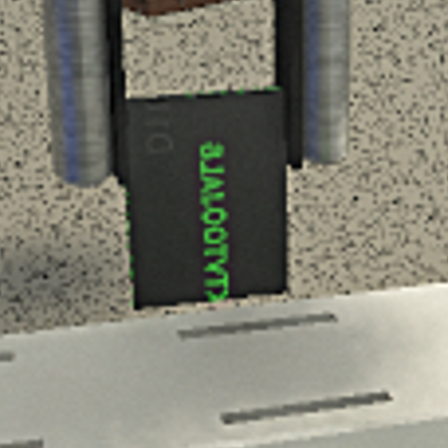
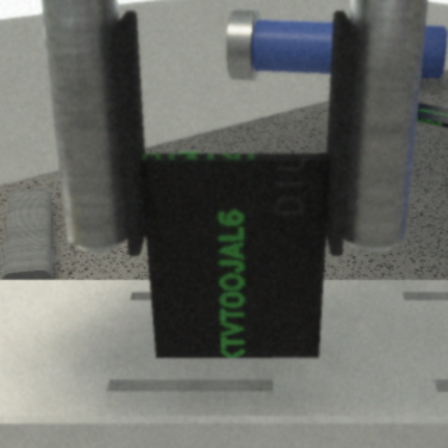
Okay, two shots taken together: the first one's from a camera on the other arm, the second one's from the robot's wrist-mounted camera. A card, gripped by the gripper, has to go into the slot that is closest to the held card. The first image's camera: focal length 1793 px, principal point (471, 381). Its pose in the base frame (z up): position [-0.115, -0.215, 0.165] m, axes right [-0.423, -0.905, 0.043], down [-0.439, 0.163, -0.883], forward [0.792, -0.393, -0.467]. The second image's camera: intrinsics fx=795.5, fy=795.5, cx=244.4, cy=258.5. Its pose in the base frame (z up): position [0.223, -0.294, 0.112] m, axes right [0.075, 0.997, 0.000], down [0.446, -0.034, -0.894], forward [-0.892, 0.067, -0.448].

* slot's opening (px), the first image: (257, 325)
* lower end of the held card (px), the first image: (211, 299)
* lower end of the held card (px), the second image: (237, 354)
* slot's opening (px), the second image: (190, 385)
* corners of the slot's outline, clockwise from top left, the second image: (108, 379), (272, 379), (273, 391), (105, 391)
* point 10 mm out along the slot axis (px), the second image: (188, 328)
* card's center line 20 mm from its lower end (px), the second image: (236, 237)
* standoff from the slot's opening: 5.4 mm
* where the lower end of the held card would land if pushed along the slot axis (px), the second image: (237, 384)
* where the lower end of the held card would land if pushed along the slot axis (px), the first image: (212, 331)
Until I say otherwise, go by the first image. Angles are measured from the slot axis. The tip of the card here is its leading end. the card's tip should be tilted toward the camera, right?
no
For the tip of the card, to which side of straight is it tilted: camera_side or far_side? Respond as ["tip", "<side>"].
["tip", "camera_side"]
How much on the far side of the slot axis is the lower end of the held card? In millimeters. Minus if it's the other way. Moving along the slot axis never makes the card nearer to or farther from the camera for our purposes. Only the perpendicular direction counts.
-1.8
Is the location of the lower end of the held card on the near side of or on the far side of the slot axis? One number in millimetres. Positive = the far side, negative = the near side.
-1.8
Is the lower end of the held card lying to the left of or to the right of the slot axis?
left
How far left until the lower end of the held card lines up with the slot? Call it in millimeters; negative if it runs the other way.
-6.9
